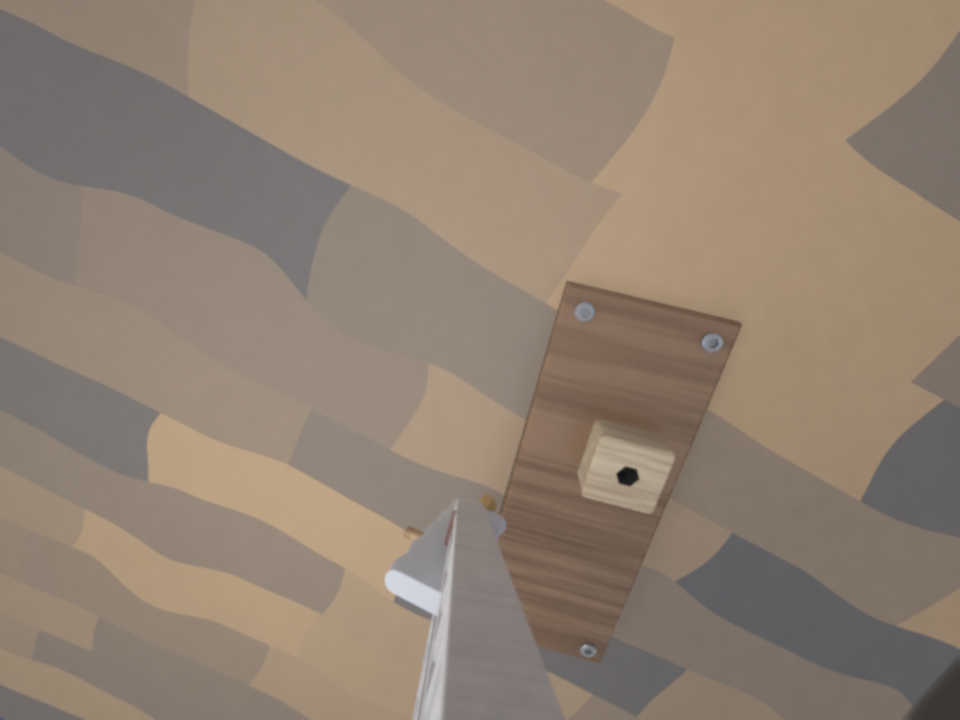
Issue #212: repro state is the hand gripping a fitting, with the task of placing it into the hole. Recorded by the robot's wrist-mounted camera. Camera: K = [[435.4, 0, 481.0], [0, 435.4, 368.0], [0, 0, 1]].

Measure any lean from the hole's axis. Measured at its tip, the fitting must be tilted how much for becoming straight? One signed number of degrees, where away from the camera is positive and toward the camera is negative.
-11°

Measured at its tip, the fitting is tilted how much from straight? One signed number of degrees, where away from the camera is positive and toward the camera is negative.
+11°

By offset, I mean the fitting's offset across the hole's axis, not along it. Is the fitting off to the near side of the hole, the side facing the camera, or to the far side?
far

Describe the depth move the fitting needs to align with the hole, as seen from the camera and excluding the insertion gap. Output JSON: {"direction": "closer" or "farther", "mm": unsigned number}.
{"direction": "closer", "mm": 3.0}

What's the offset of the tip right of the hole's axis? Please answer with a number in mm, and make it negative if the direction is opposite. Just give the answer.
-33.0

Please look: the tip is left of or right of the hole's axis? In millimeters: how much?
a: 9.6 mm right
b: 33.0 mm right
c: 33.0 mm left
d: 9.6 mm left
c
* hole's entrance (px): (627, 476)
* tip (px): (488, 502)
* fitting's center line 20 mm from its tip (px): (455, 545)
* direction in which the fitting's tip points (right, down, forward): [0.33, -0.12, 0.93]
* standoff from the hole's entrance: 3.2 mm
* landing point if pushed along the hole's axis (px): (489, 495)
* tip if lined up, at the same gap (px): (630, 483)
